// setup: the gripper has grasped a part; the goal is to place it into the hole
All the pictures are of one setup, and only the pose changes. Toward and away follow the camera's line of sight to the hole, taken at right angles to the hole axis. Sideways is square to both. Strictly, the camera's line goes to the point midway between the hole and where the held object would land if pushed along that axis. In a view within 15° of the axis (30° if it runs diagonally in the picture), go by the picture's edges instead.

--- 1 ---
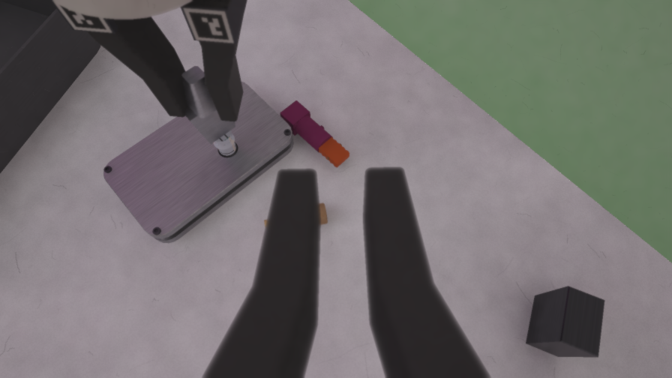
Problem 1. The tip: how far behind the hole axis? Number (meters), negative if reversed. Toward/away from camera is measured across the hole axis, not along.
0.0000
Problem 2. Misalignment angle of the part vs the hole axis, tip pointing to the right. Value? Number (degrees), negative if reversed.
0
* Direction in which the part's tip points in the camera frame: [-0.03, 0.40, 0.92]
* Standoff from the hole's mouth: 0.0006 m

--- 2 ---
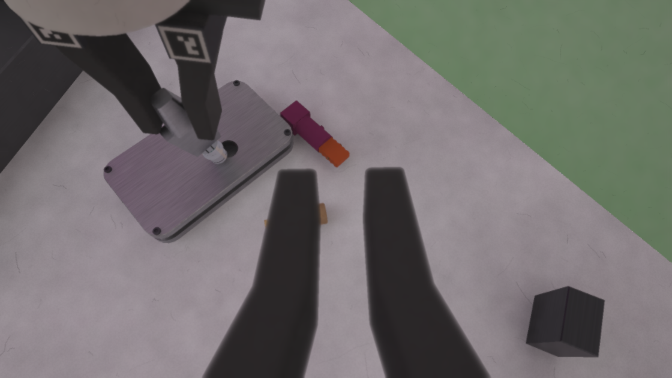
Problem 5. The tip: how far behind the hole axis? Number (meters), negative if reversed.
-0.0033
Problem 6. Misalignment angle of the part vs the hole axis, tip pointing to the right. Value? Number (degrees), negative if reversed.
+9
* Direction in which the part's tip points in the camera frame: [0.09, 0.30, 0.95]
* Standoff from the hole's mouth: 0.0014 m

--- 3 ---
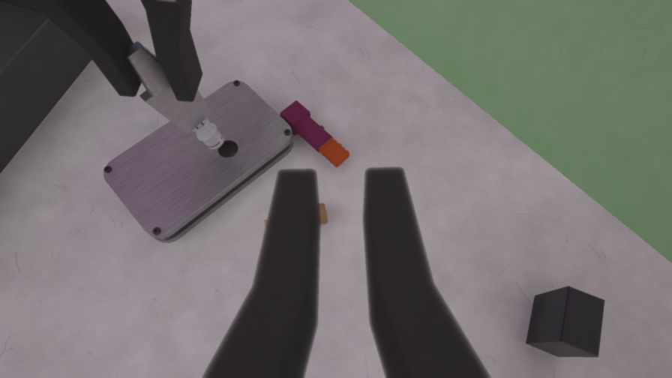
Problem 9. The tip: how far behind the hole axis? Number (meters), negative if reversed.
-0.0006
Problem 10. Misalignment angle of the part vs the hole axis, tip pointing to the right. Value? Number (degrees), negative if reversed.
+13
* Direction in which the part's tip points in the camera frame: [0.31, 0.53, 0.79]
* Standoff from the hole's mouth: 0.0131 m

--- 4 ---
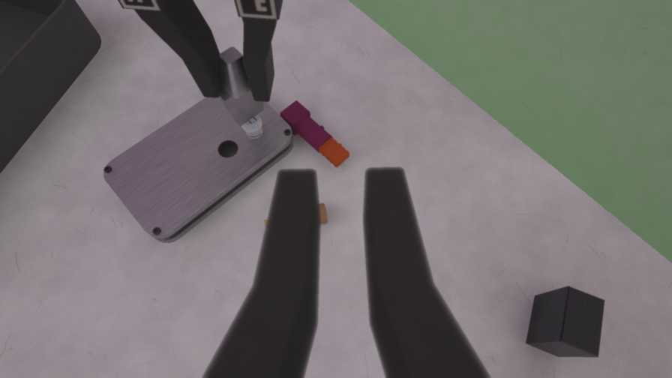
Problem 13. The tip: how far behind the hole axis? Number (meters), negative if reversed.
+0.0059
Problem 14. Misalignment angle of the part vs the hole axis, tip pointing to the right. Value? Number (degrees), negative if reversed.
0
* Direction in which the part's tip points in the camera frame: [-0.03, 0.40, 0.92]
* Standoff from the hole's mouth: 0.0002 m

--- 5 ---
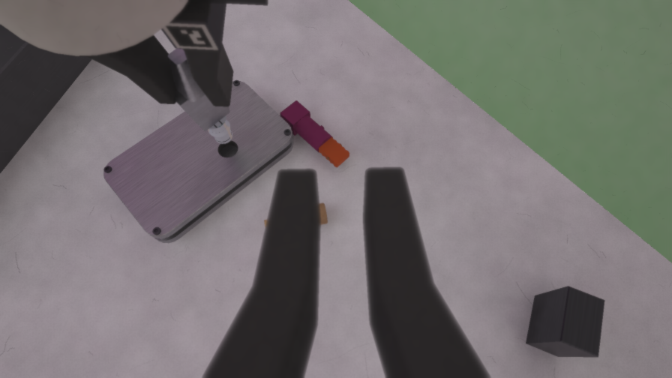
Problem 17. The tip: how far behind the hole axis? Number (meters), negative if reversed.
+0.0017
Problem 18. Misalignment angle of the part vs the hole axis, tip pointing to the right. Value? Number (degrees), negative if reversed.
+2
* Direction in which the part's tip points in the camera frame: [0.01, 0.40, 0.92]
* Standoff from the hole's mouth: 0.0130 m

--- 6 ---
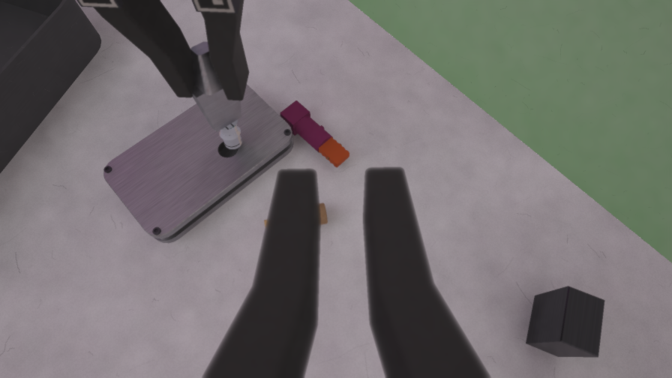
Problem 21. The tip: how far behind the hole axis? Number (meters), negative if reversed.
+0.0007
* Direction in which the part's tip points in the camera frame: [0.00, 0.56, 0.83]
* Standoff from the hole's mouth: 0.0030 m

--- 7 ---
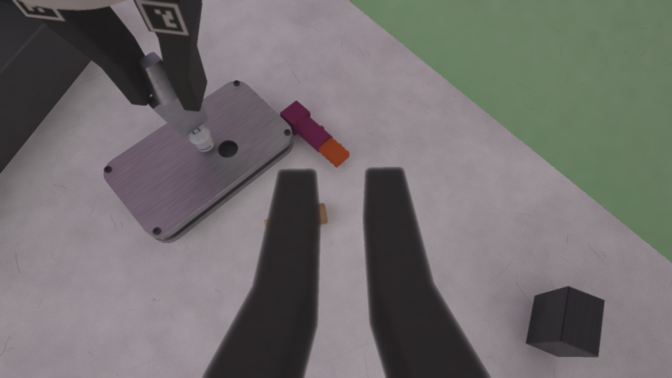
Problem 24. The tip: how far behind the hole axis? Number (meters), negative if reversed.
+0.0084
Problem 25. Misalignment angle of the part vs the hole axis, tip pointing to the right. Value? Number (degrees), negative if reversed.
+3
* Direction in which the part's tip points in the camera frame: [0.09, 0.48, 0.87]
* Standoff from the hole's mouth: 0.0023 m

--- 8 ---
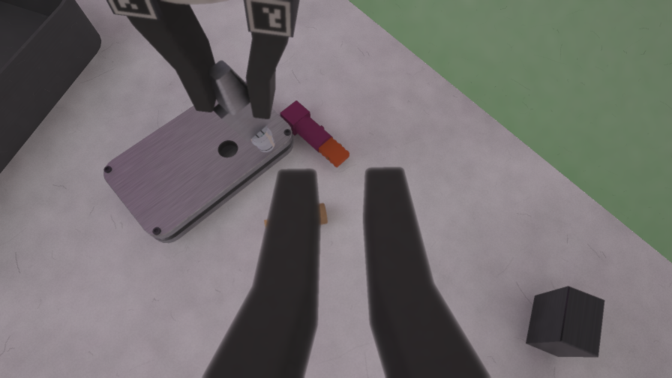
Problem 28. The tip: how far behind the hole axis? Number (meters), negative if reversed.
-0.0128
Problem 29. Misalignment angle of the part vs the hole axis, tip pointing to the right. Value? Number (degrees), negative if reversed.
+10
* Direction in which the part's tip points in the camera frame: [0.14, 0.38, 0.91]
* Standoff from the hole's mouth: 0.0101 m
